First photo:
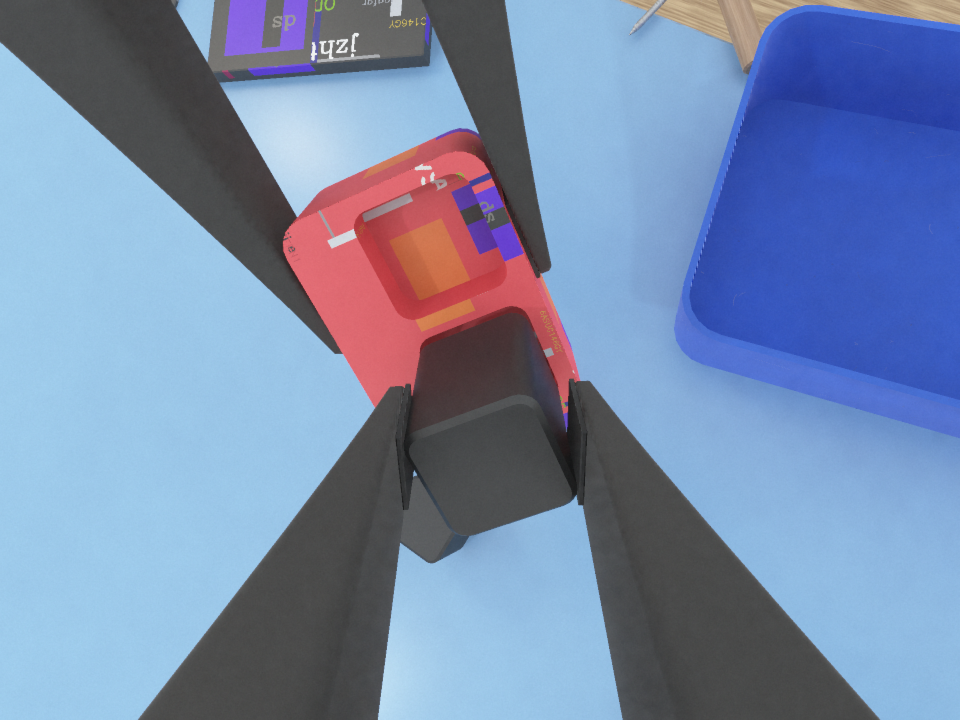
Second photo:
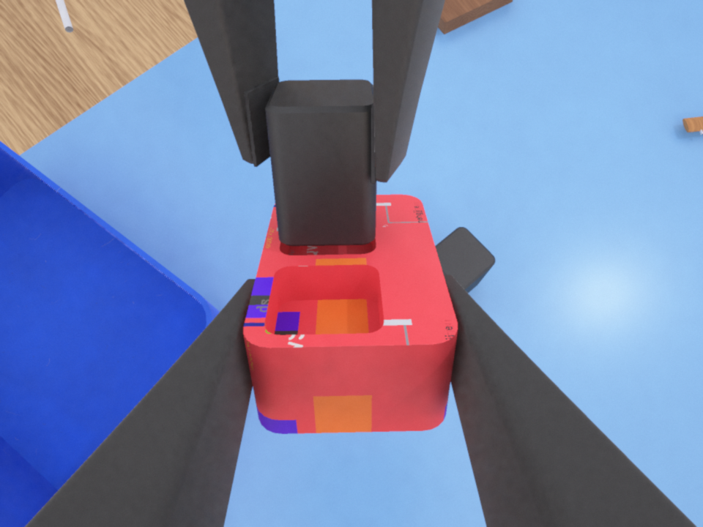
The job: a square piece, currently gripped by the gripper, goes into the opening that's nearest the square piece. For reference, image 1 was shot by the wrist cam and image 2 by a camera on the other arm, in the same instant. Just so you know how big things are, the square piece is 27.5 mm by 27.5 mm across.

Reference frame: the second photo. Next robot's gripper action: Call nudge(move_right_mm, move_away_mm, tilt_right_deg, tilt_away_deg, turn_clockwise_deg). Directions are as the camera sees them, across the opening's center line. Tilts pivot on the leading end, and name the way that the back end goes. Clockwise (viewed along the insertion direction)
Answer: nudge(0.1, -0.1, 0, 0, 0)

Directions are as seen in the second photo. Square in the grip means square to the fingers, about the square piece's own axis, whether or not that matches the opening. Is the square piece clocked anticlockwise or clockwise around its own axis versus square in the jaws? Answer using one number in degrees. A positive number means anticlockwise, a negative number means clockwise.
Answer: 22

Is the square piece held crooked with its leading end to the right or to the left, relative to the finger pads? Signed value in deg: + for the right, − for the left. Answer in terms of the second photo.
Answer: 0
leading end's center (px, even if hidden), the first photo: (490, 374)
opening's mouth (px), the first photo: (489, 370)
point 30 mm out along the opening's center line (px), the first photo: (491, 440)
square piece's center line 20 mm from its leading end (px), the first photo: (491, 419)
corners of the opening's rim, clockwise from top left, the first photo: (413, 343), (521, 300), (563, 395), (461, 432)
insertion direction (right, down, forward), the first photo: [0.00, -0.46, 0.89]
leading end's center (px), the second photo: (328, 223)
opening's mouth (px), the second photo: (328, 230)
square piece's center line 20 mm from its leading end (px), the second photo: (325, 161)
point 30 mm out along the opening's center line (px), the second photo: (324, 133)
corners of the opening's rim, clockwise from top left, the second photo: (287, 209), (372, 207), (377, 253), (277, 255)
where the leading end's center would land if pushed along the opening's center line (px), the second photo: (328, 229)
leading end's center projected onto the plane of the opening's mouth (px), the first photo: (490, 370)
